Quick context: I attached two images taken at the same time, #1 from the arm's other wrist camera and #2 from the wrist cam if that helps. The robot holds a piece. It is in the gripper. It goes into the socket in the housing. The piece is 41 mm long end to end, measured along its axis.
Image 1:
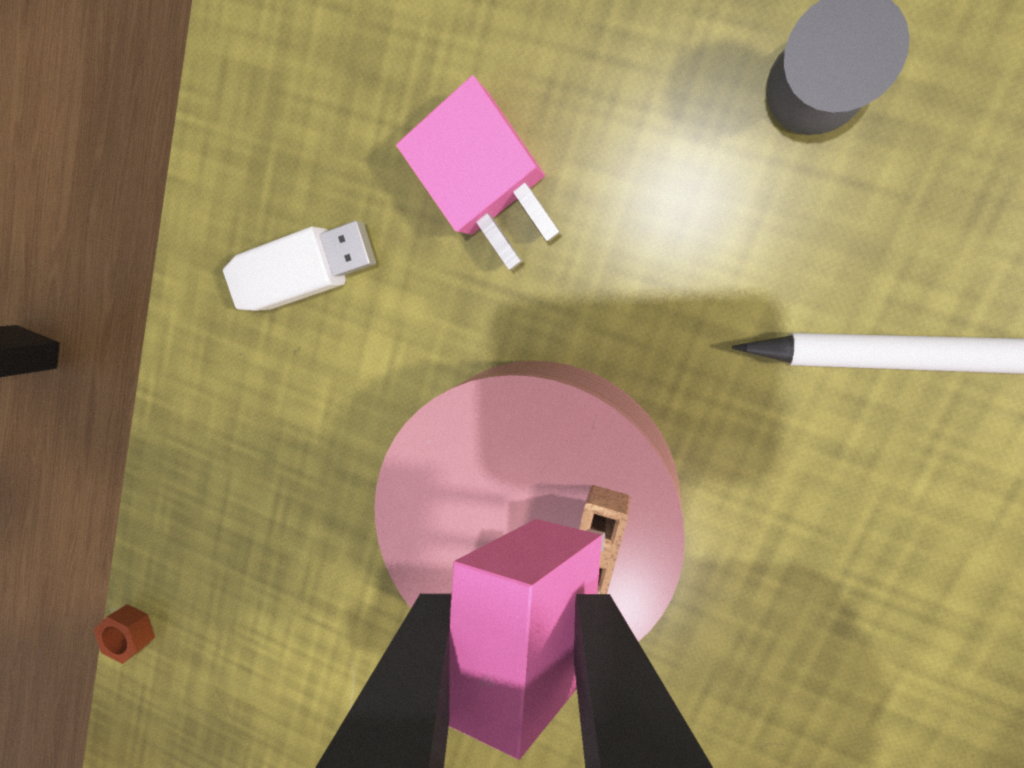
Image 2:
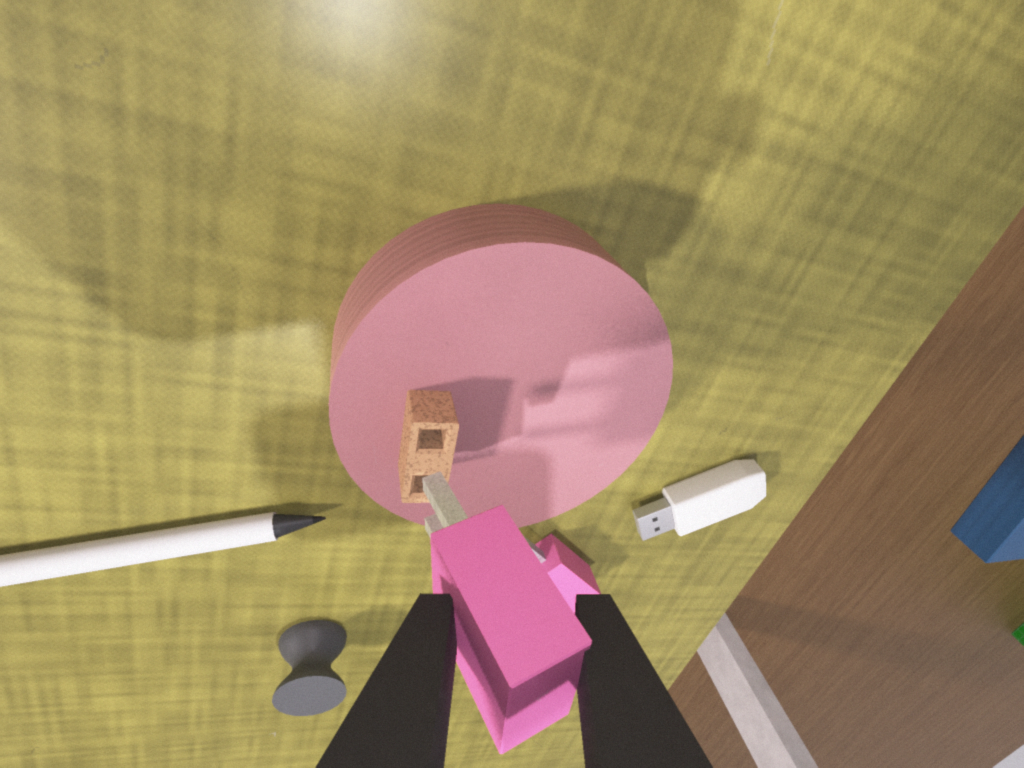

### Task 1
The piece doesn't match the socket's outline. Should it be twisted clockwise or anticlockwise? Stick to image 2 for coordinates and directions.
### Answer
clockwise
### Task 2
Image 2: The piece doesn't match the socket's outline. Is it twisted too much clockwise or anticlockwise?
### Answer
anticlockwise
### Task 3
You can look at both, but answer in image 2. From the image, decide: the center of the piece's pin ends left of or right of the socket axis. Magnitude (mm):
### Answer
Left, 0.5 mm
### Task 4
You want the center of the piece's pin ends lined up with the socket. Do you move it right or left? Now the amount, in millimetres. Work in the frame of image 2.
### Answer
Right, 0.5 mm
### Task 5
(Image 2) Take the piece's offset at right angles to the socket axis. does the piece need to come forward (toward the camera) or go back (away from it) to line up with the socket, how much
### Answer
forward, 1.2 mm
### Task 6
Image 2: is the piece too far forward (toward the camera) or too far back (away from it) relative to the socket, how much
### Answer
too far back, 1.2 mm
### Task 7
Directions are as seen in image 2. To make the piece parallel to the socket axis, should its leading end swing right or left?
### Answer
Right
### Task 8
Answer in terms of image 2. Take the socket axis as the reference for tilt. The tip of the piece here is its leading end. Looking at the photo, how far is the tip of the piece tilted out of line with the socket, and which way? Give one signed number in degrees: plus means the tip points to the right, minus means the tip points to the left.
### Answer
-16°
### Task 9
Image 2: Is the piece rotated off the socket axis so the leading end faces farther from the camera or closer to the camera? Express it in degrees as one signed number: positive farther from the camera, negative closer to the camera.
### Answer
-8
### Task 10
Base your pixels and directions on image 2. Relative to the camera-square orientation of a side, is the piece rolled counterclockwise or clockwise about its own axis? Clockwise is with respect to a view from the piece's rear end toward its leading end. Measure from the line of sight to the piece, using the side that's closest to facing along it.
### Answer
Clockwise
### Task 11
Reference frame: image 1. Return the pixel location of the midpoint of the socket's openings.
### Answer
x=595, y=552
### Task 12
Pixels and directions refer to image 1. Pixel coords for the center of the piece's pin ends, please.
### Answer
x=593, y=568
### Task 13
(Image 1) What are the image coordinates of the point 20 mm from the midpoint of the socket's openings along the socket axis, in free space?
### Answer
x=584, y=602
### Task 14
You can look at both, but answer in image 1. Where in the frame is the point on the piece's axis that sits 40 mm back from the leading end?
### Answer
x=489, y=655
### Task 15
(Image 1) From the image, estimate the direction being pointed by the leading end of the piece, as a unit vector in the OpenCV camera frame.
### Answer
[0.50, -0.04, 0.87]
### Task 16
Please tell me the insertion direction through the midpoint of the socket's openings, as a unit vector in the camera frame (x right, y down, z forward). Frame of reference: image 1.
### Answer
[0.24, -0.18, 0.95]
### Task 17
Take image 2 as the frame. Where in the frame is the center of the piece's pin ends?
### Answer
x=432, y=501
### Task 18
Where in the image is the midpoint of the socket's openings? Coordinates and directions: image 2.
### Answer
x=429, y=464
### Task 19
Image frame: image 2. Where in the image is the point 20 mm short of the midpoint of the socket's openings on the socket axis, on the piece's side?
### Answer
x=441, y=539
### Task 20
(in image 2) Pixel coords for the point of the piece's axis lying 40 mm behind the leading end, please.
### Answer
x=539, y=695
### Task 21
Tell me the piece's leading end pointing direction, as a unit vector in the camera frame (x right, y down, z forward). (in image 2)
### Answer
[-0.49, -0.59, 0.65]
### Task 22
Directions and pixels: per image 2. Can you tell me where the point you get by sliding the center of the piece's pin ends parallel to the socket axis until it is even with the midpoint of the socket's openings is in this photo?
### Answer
x=427, y=469
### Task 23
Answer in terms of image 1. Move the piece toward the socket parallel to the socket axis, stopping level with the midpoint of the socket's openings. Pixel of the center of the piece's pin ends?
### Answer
x=597, y=547
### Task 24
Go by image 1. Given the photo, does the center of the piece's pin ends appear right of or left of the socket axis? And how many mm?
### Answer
Right, 0.3 mm
